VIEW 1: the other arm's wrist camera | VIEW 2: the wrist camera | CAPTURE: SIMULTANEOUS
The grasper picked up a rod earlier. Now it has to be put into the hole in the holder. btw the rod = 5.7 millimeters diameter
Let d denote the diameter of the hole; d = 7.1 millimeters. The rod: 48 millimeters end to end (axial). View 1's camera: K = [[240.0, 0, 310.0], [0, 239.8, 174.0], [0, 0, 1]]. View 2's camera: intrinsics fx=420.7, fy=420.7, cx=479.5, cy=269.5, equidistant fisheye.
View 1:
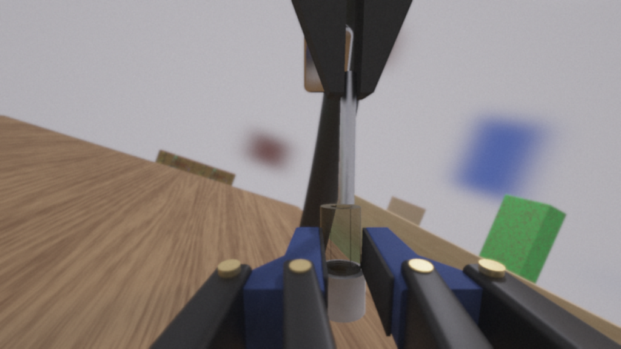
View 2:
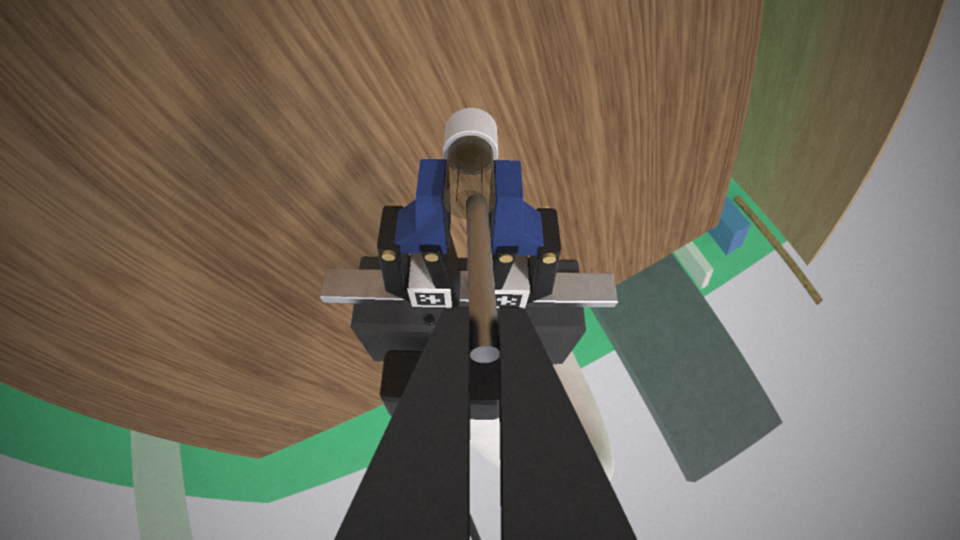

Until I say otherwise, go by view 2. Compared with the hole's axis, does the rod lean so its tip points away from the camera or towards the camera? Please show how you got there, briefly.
Tip at (476, 202)
30 mm back along its center line: (481, 285)
If it were straight, that would be at (475, 294)
The difference has a component of 8.5 px towards the camera
At about 2.68 px/mm, that's 8.5 / 2.68 = 3.2 mm
Its back end leans asin(3.2 / 30) = 6° that way, so its tip points away from the camera
=> Away
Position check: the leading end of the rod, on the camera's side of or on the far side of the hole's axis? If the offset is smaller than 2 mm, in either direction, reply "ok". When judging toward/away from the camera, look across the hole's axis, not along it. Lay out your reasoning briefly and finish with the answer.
View 2: tip at (476, 202), hole at (469, 200)
View 1: tip at (346, 203), hole at (340, 206)
Let g be the gap along the axis, d the offset away from view 2's camera, and s the offset to the right in view 2
s ≈ 2.0 mm
In view 2 it looks 0.4 mm out along the axis: 0.67 g + 0.74 d - 0.01 s = 0.4
In view 1 it looks 0.8 mm out along the axis: 0.99 g - 0.13 d + 0.02 s = 0.8
Solving: g = 0.8 mm, d = -0.1 mm
=> ok
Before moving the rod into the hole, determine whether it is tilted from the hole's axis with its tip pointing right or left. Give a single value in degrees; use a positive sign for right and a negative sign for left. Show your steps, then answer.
Tip at (476, 202)
30 mm back along its center line: (481, 285)
If it were straight, that would be at (475, 294)
The difference has a component of 5.1 px right
At about 4.58 px/mm, that's 5.1 / 4.58 = 1.1 mm
Its back end leans asin(1.1 / 30) = 2° that way, so its tip points left
=> -2
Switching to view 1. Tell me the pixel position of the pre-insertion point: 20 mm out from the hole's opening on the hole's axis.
(340, 149)
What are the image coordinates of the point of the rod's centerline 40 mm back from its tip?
(348, 94)
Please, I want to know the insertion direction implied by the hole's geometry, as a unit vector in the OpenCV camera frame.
[0.00, 1.00, 0.00]
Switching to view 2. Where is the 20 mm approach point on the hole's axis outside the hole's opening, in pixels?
(467, 257)
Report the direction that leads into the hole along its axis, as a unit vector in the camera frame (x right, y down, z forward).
[0.00, -0.78, 0.62]
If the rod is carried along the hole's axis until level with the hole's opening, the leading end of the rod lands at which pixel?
(476, 200)
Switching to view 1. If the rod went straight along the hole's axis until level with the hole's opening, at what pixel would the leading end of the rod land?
(346, 206)
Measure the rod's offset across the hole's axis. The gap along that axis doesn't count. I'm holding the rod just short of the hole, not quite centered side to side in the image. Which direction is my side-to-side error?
Rightward.
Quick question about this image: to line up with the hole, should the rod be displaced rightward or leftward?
It should be displaced leftward.
